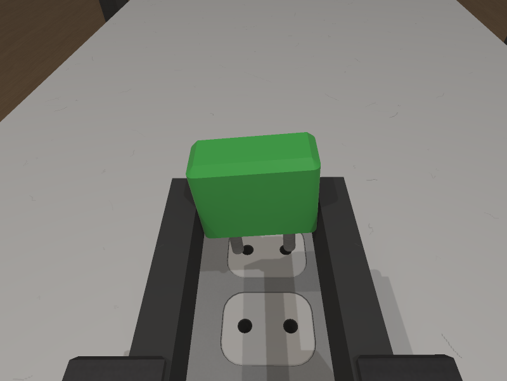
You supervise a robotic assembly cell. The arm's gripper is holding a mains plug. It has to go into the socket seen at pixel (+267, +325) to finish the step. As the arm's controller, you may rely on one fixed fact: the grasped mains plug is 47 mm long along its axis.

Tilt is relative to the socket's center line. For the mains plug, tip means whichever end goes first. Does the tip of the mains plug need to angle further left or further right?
Further left
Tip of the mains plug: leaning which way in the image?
Right
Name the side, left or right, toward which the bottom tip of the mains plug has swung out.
right
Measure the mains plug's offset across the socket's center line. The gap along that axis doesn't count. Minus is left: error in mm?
-1.5 mm
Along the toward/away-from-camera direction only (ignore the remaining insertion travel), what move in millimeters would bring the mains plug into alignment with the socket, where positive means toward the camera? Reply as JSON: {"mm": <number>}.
{"mm": 13.6}
